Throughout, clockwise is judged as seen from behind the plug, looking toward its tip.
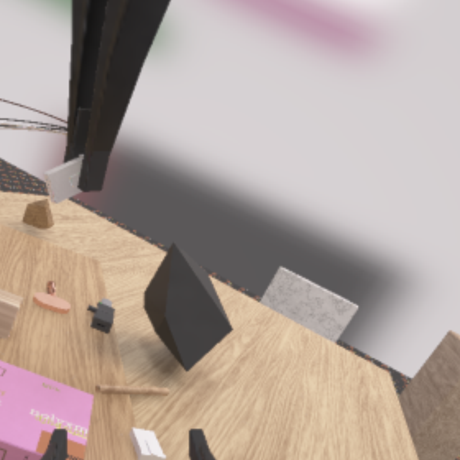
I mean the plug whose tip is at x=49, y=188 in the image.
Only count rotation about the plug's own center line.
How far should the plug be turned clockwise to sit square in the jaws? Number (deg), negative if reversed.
-13
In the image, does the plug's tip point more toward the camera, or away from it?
Toward
